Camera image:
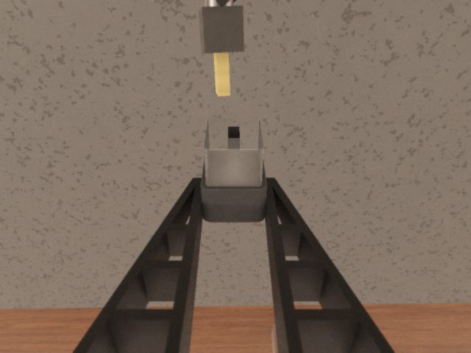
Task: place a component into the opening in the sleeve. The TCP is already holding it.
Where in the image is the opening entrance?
(233, 132)

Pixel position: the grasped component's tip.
(222, 93)

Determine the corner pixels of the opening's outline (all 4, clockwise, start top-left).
(227, 126), (239, 126), (239, 138), (227, 138)

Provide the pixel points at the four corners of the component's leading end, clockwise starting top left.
(215, 92), (227, 91), (230, 95), (218, 96)

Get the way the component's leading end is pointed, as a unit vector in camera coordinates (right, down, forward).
[0.03, 0.93, 0.37]

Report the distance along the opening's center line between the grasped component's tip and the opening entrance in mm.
11 mm

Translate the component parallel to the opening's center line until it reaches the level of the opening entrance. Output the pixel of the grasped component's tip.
(223, 130)

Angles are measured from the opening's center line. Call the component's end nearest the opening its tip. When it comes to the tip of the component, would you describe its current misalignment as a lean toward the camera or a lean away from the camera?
Toward

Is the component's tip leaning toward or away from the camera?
It's leaning toward the camera.

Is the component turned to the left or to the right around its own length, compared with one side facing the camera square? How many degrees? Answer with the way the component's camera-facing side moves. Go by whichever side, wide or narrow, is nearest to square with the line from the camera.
5.7° right

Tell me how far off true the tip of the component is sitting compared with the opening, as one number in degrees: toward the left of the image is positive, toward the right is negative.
-1.8°

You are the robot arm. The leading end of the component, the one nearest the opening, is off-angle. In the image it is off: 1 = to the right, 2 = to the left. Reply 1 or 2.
1

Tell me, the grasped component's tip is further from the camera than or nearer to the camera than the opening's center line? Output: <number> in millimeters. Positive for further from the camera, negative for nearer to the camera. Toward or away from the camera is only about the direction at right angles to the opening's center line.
1

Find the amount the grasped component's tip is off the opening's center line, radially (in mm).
3
